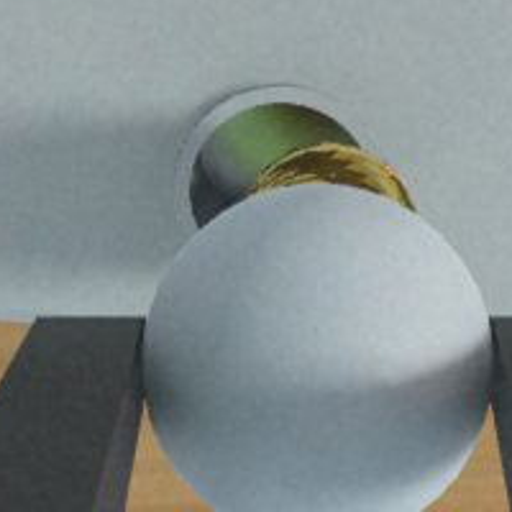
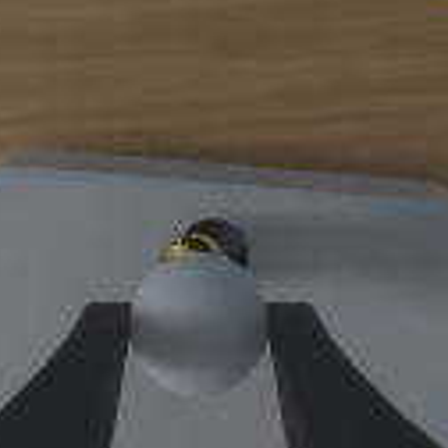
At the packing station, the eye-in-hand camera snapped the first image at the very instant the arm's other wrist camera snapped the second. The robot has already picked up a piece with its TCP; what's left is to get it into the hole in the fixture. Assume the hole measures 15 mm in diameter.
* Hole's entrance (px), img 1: x=281, y=191
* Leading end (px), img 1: x=330, y=225
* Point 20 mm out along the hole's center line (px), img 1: x=274, y=274
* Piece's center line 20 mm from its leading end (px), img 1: x=321, y=314
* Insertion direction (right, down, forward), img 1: [0.01, -0.16, 0.99]
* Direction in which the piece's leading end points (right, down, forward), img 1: [0.03, -0.15, 0.99]
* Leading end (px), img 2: x=193, y=265
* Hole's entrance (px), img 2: x=213, y=253
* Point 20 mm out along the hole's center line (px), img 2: x=216, y=287
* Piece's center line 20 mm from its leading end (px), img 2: x=197, y=303
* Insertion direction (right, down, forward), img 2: [-0.01, -0.17, 0.99]
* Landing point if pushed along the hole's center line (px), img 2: x=193, y=252
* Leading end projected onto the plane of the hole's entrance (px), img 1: x=330, y=193
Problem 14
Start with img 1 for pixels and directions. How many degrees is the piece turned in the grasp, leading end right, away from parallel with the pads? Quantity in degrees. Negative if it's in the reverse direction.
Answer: +2
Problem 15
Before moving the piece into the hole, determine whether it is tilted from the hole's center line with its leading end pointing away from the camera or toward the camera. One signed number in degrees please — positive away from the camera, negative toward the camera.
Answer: 0
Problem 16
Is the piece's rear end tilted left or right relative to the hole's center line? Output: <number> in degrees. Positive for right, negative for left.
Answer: -2
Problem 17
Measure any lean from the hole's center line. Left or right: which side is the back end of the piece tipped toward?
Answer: Left
